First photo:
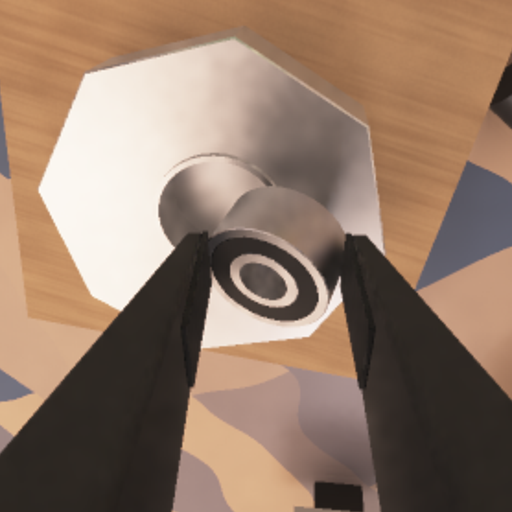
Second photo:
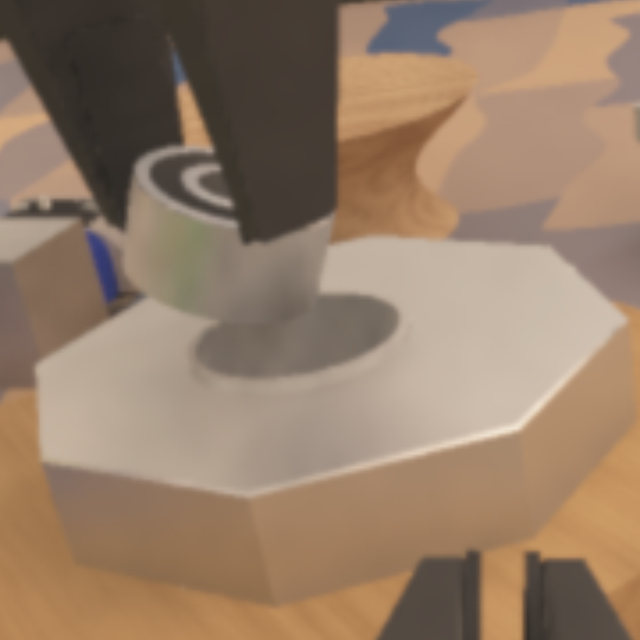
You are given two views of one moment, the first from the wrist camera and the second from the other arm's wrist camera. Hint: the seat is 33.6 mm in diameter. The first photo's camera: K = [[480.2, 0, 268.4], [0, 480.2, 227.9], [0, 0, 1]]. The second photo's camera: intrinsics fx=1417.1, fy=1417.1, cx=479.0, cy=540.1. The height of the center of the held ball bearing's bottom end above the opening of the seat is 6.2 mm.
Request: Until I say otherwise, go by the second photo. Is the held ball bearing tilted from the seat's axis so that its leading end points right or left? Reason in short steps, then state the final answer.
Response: Leading end at x=222, y=276
10 mm back along its center line: x=230, y=222
If it were straight, that would be at x=208, y=219
The difference has a component of 21.0 px right
At about 6.11 px/mm, that's 21.0 / 6.11 = 3.4 mm
Its tail end leans asin(3.4 / 10) = 20° that way, so its leading end points left
So: left
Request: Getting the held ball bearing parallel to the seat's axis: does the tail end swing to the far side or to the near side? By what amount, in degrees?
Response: far side, 8°
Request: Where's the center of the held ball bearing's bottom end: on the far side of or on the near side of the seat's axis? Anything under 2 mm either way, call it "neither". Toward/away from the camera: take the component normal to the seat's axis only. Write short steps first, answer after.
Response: The second photo: leading end at x=222, y=276, seat at x=298, y=333
The first photo: leading end at x=287, y=238, seat at x=218, y=218
Let g be the gap along the axis, d the offset away from the second photo's camera, and s the offset to the right in the second photo
s ≈ -10.2 mm
In the second photo it looks 11.6 mm out along the axis: 0.93 g + 0.37 d + 0.01 s = 11.6
In the first photo it looks 18.4 mm across the axis (right is positive): 0.96 d - 0.27 s = 18.4
Solving: g = 6.1 mm, d = 16.3 mm
So: far side
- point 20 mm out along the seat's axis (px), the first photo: x=203, y=259
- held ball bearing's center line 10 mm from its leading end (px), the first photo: x=272, y=264
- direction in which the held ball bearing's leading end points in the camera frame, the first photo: [0.39, -0.63, 0.67]
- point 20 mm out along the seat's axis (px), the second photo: x=273, y=214
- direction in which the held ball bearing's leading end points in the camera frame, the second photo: [-0.24, 0.80, 0.55]
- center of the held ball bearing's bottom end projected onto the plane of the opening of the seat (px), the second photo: x=230, y=310
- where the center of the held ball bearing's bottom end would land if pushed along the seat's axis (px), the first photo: x=288, y=226
